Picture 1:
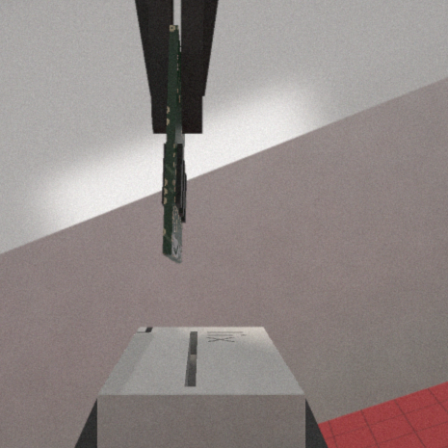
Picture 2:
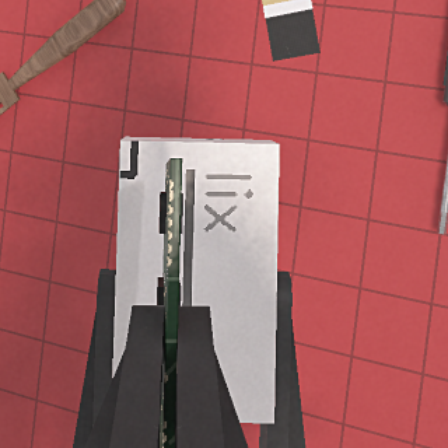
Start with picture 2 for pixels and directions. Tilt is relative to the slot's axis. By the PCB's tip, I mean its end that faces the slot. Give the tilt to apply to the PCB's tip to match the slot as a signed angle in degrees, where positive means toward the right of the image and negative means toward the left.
+2°
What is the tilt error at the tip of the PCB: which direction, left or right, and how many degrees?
Left, 2°
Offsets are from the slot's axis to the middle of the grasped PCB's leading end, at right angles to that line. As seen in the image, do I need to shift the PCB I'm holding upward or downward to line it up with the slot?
downward
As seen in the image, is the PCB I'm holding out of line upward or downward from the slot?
upward
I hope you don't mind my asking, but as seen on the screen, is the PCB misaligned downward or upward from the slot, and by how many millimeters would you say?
Upward, 2.7 mm
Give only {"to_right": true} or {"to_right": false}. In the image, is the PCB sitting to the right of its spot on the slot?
{"to_right": false}
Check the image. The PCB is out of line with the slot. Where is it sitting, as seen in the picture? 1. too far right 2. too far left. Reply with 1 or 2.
2
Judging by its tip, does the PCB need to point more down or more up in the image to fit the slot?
up
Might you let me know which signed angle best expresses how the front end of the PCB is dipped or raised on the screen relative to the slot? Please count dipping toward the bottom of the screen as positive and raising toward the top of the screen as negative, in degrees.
+6°
